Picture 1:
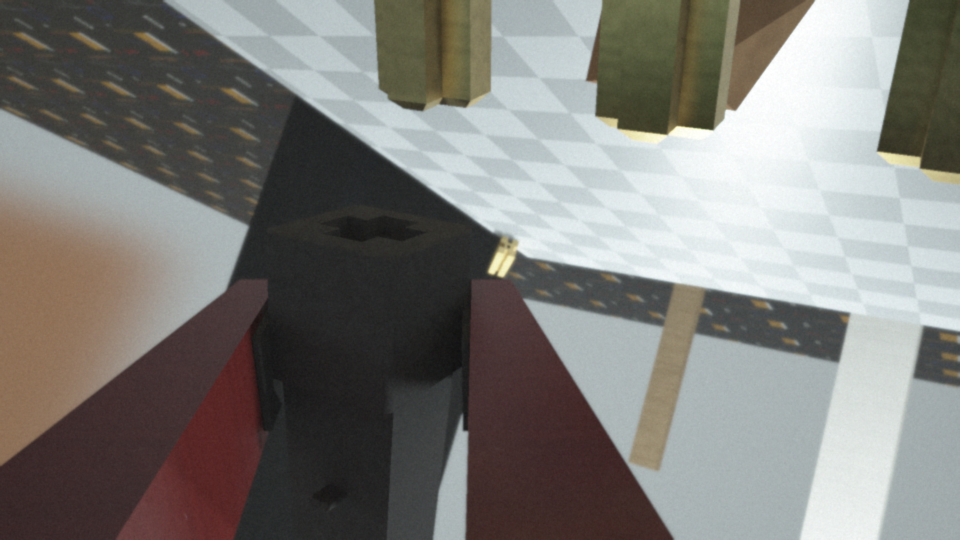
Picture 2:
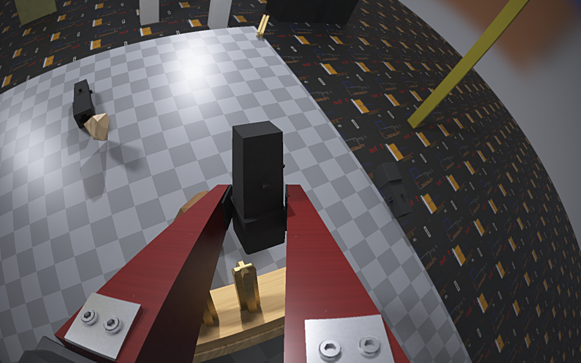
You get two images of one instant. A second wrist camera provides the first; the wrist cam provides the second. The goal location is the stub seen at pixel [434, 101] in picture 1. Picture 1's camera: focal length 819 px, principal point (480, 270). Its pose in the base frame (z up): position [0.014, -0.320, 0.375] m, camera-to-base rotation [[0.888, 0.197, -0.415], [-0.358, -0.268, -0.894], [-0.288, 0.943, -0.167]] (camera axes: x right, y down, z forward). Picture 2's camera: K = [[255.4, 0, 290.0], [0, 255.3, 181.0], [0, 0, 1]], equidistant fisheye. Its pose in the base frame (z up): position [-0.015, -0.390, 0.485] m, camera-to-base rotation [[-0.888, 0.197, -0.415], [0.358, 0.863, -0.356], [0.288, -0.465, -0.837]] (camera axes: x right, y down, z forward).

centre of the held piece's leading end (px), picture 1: (372, 227)
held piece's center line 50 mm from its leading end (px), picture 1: (365, 525)
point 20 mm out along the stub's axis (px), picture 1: (438, 243)
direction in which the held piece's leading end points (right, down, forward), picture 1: [0.06, -0.95, -0.29]
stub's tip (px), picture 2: (243, 267)
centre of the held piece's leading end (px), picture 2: (258, 235)
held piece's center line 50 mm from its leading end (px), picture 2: (256, 152)
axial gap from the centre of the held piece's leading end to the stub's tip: 19.8 mm
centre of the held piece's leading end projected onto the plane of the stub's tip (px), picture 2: (260, 261)
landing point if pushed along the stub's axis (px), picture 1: (364, 91)

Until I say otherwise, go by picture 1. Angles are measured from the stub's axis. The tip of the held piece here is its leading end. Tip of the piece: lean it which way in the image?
Left

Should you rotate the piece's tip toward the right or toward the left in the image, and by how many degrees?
Toward the left, 4°

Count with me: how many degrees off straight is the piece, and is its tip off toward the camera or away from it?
8 degrees, away from the camera.

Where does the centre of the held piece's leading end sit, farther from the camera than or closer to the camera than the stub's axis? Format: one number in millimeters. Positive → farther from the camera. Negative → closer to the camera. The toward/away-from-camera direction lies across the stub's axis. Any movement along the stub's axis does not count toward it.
6.0

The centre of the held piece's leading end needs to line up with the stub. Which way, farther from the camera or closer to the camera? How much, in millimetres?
closer, 6.0 mm

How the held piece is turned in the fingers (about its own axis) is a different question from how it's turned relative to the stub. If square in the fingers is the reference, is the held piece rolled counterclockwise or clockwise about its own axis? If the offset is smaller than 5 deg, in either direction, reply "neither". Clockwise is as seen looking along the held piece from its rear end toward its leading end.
counterclockwise
